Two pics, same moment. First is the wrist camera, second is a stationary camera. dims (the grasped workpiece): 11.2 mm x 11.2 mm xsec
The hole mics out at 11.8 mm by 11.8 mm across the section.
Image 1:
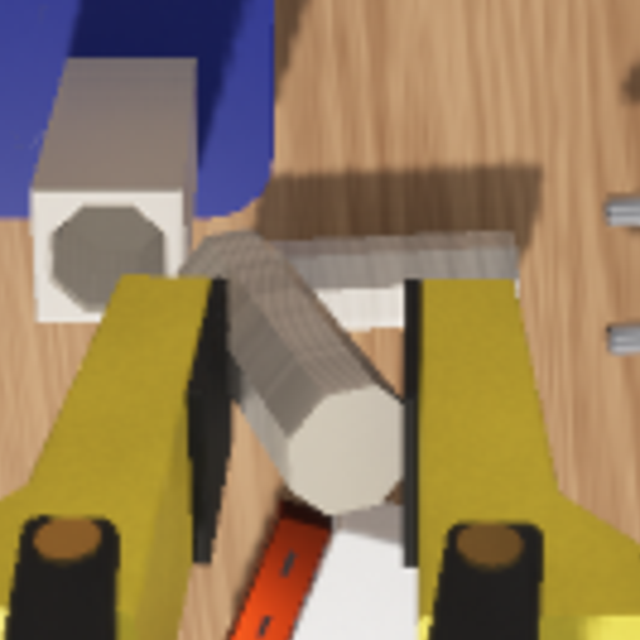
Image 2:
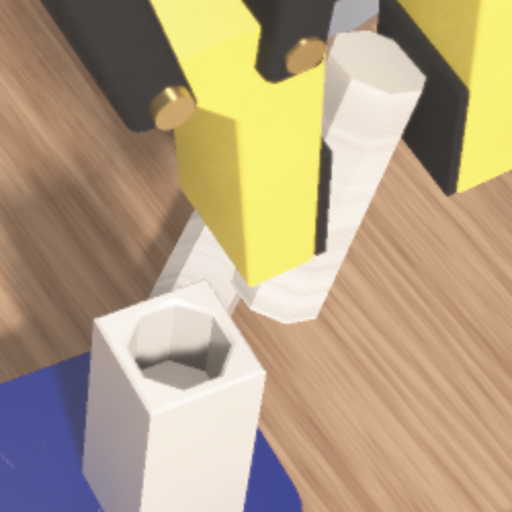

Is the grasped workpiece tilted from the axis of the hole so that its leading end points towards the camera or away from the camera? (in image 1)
Away
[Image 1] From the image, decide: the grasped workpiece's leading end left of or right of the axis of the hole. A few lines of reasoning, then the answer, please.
Leading end at (230, 282), hole at (108, 257)
Gap along the axis ≈ 4.5 mm
Pushed straight in, it lands at (231, 260)
Its miss has a component of 122.2 px right
Scale that way ≈ 9.62 px/mm
Offset = 122.2 / 9.62 = 12.7 mm
So: Right
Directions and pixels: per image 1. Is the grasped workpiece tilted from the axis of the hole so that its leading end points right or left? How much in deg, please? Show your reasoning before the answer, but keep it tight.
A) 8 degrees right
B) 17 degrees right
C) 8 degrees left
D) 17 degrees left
Leading end at (230, 282)
30 mm back along its center line: (330, 420)
If it were straight, that would be at (222, 457)
The difference has a component of 103.7 px right
At about 11.5 px/mm, that's 103.7 / 11.5 = 9.0 mm
Its tail end leans asin(9.0 / 30) = 17° that way, so its leading end points left
So: D
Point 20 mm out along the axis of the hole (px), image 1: (90, 362)
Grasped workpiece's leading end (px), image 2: (276, 290)
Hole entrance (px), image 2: (179, 343)
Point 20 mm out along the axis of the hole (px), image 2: (191, 242)
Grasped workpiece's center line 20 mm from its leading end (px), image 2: (332, 165)
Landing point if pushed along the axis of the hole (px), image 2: (273, 312)
